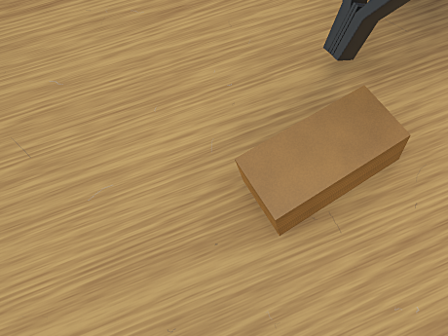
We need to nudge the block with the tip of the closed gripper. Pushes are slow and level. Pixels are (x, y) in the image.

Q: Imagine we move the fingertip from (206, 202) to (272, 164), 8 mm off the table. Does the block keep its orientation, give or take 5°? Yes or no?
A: No
